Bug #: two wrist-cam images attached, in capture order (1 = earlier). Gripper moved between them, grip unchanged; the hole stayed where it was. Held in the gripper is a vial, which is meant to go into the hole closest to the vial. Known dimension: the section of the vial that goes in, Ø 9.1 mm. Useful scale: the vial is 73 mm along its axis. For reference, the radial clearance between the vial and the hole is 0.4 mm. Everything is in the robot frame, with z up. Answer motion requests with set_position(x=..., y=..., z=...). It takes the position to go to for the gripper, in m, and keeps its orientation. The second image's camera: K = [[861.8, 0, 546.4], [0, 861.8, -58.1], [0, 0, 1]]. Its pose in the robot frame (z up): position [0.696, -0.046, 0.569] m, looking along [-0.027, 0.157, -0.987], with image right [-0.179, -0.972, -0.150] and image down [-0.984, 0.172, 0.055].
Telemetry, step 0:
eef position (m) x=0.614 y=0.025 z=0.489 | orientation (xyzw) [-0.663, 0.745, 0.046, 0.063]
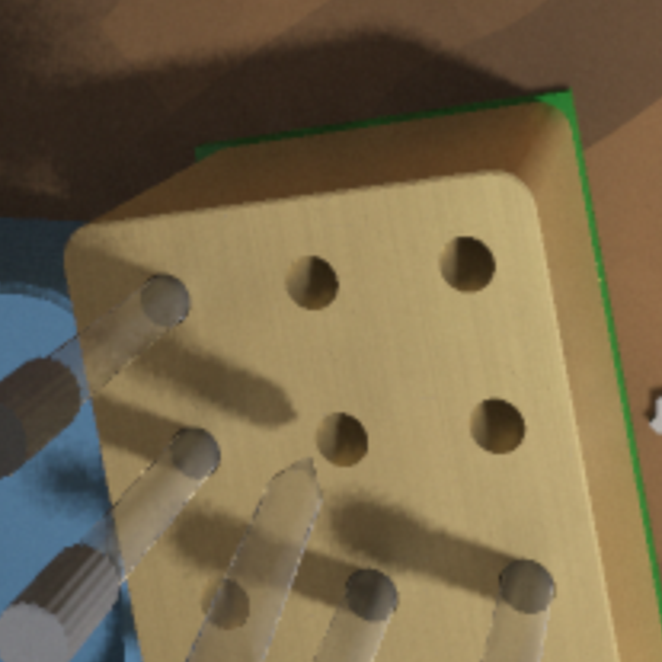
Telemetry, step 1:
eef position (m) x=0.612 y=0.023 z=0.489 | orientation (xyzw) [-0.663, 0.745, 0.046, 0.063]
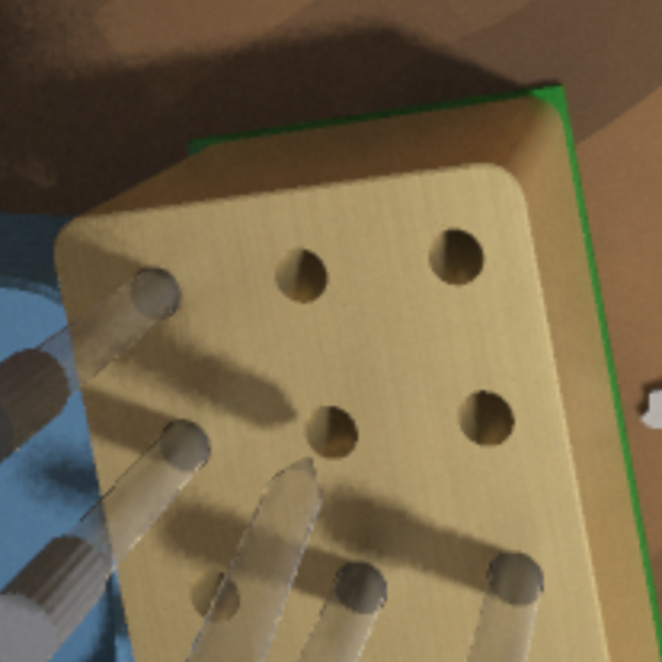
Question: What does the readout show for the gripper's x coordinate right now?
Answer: 0.612 m
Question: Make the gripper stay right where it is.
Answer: set_position(x=0.612, y=0.023, z=0.489)
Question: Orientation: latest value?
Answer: [-0.663, 0.745, 0.046, 0.063]
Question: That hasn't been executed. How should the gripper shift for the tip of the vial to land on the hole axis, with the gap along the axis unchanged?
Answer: set_position(x=0.611, y=0.023, z=0.489)
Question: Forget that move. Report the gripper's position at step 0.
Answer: x=0.614 y=0.025 z=0.489
